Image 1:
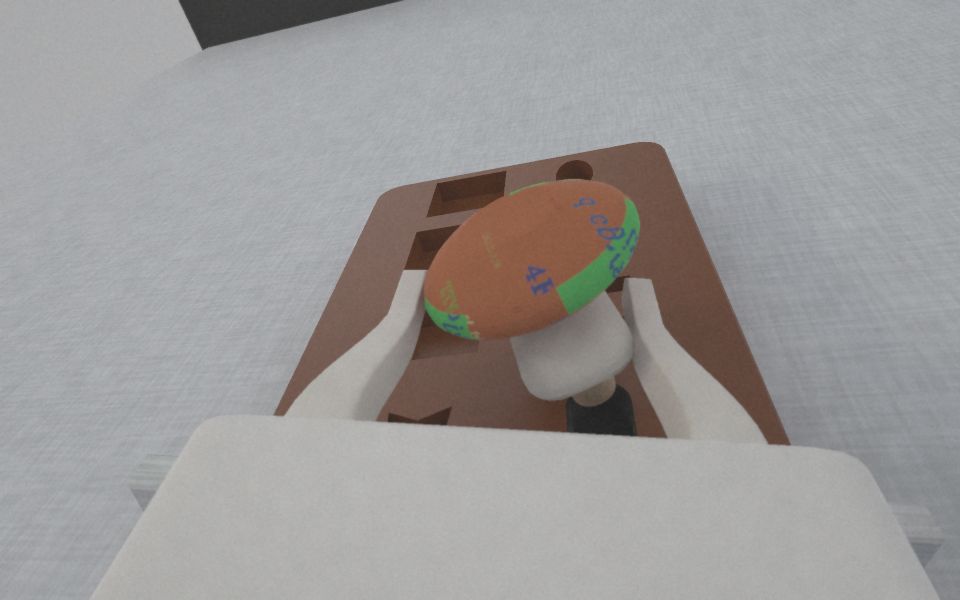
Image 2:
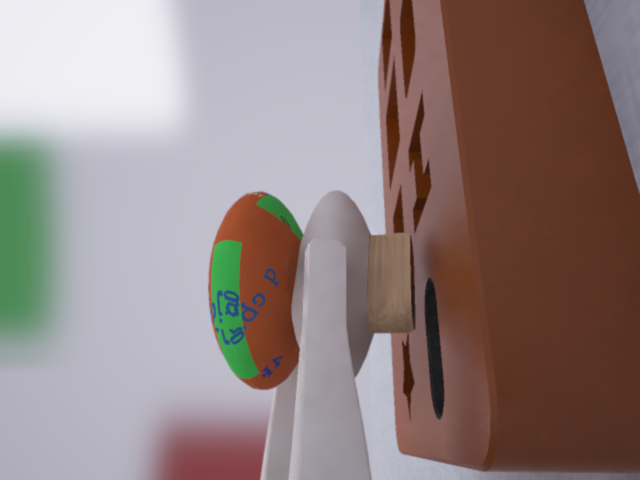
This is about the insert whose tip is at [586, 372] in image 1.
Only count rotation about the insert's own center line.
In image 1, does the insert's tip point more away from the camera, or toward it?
Away
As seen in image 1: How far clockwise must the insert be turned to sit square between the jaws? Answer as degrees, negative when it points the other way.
13.2
